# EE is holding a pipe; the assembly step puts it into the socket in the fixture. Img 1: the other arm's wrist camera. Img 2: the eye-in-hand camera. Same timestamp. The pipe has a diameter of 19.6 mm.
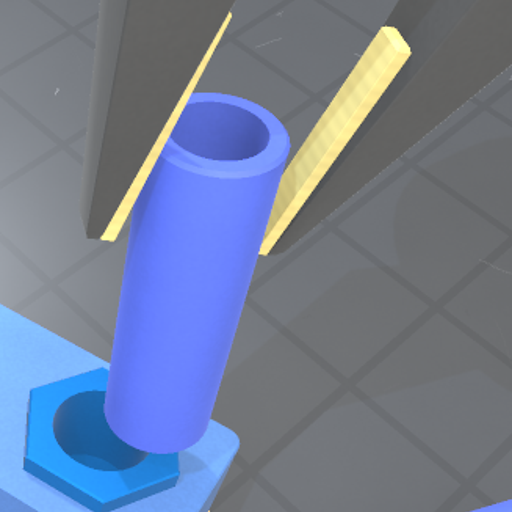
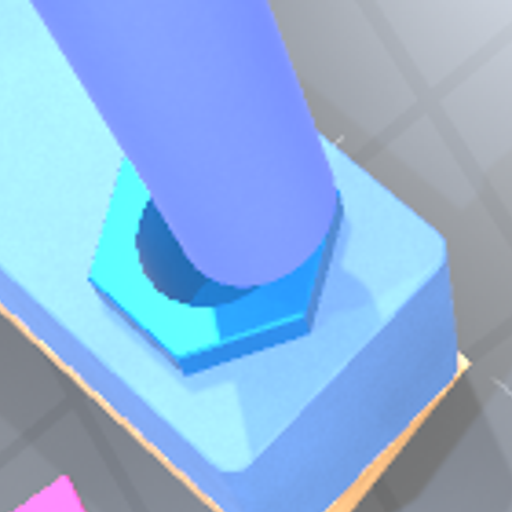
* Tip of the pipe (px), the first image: (156, 410)
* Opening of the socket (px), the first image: (103, 429)
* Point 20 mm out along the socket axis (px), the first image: (123, 358)
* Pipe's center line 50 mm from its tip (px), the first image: (204, 190)
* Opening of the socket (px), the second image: (211, 233)
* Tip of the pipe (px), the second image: (255, 207)
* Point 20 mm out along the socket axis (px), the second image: (163, 117)
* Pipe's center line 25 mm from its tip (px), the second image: (174, 42)
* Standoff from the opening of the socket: 8.6 mm
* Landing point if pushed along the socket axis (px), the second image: (271, 253)
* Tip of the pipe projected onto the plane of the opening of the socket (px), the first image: (146, 439)
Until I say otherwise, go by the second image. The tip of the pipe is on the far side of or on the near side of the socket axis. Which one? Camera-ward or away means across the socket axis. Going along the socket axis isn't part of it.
Near side
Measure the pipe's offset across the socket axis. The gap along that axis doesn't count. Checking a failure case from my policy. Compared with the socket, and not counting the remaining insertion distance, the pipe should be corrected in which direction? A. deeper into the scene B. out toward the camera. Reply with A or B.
A
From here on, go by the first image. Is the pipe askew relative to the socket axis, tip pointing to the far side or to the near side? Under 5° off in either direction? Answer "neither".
neither
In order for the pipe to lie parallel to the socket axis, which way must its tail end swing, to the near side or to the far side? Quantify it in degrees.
Far side, 2.8°
